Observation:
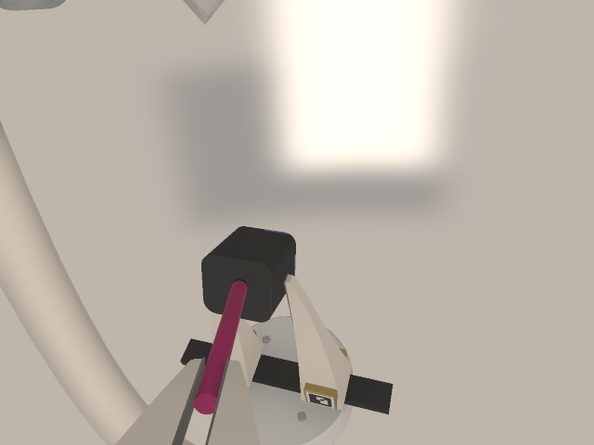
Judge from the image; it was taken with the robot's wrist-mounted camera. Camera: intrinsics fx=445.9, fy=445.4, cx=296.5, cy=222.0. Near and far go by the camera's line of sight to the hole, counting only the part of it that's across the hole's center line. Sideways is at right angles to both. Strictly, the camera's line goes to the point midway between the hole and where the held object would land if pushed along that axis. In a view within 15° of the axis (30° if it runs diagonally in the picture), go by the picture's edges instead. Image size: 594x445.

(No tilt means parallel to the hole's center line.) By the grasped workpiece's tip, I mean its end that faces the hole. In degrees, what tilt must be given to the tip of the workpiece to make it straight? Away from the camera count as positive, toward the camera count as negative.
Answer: -14°
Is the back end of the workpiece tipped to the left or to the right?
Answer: right
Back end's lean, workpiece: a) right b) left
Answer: a
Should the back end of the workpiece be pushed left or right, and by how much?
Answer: Left, 11°
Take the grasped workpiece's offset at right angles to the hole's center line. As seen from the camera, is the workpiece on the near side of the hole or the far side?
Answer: near
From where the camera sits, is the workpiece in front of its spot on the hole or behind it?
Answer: in front
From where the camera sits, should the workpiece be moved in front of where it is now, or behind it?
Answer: behind
